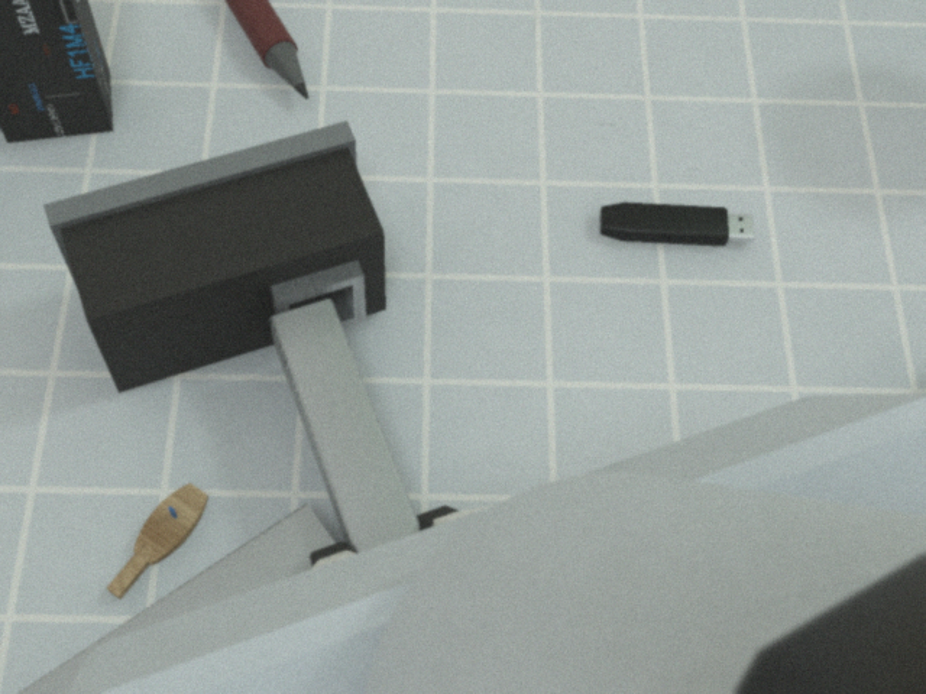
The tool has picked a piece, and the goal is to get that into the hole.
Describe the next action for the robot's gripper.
Shift the piece 0.0054 m right. Then slide it straight in.

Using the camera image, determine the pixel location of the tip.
(302, 323)

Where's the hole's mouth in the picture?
(322, 311)

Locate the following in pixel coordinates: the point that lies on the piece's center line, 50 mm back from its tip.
(373, 511)

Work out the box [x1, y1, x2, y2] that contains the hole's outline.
[288, 285, 354, 337]

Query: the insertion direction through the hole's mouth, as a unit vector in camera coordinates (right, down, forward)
[-0.36, -0.83, 0.43]

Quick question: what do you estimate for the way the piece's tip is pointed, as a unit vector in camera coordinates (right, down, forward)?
[-0.36, -0.83, 0.43]

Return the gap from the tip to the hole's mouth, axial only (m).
0.0014 m

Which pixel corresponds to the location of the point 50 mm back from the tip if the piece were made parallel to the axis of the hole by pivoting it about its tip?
(373, 511)

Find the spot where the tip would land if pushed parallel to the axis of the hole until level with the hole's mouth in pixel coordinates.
(301, 318)
